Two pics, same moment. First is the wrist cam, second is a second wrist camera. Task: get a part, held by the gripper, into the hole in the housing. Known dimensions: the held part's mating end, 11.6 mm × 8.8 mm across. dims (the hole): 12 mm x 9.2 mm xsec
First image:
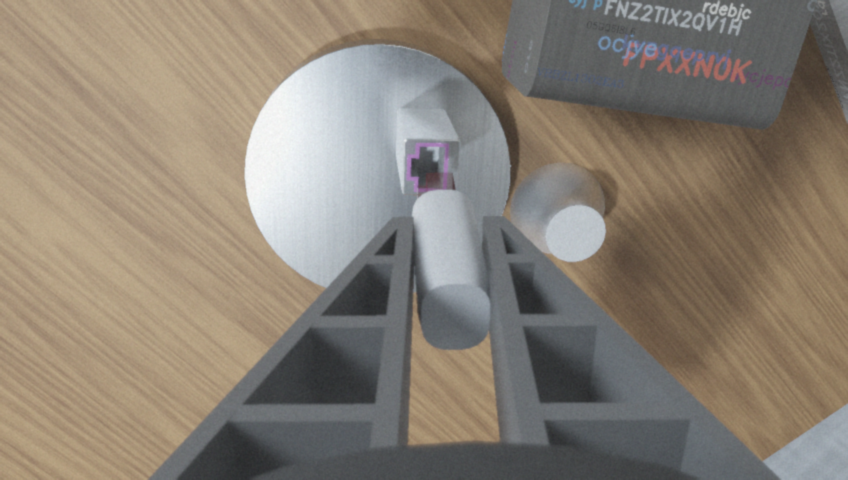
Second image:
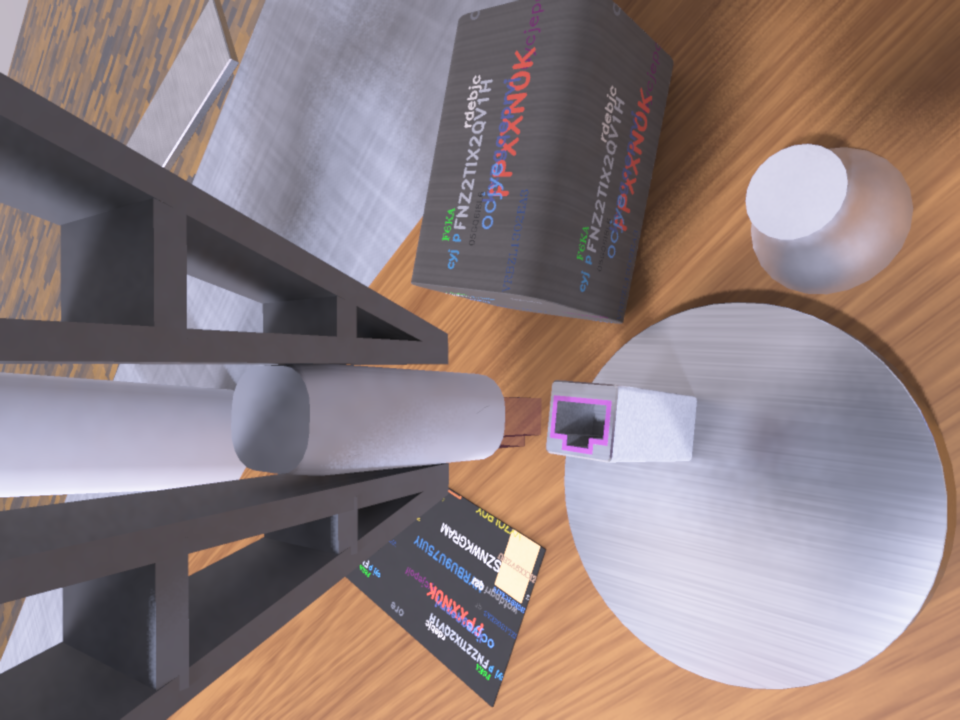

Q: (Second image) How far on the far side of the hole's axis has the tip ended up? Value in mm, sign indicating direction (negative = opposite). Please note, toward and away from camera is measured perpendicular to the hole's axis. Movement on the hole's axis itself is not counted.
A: 0.0
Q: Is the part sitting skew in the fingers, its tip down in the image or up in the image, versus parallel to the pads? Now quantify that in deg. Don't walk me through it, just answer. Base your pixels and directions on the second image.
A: Down, 3 degrees
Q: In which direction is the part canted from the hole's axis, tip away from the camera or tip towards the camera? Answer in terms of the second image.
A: Away
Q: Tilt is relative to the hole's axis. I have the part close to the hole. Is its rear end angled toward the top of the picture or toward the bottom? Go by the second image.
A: Bottom
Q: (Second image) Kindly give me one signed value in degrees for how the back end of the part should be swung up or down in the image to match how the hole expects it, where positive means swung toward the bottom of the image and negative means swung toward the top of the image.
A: -3°
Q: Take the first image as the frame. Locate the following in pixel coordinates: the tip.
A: [439, 193]
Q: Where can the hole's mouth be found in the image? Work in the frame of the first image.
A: [431, 167]
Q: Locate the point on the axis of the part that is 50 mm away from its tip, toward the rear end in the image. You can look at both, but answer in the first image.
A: [453, 304]
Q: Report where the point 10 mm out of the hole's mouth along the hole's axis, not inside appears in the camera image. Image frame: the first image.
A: [434, 179]
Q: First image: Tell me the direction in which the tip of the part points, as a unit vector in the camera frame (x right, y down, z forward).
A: [-0.04, -0.48, 0.88]
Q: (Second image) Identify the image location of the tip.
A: [514, 415]
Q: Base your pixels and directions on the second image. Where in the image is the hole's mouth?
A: [579, 419]
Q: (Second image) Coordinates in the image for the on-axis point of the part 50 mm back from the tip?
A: [298, 418]
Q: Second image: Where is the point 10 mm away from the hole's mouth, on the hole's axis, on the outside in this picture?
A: [551, 417]
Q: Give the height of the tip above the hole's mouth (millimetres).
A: 21.9 mm
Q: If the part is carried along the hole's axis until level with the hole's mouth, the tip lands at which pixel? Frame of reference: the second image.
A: [579, 419]
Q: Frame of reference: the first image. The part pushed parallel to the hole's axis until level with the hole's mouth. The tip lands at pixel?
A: [431, 167]
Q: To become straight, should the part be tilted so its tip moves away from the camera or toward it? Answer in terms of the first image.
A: It should be tilted so its tip moves away from the camera.
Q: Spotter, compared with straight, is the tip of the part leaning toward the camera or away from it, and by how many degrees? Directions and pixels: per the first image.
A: Toward the camera, 5°
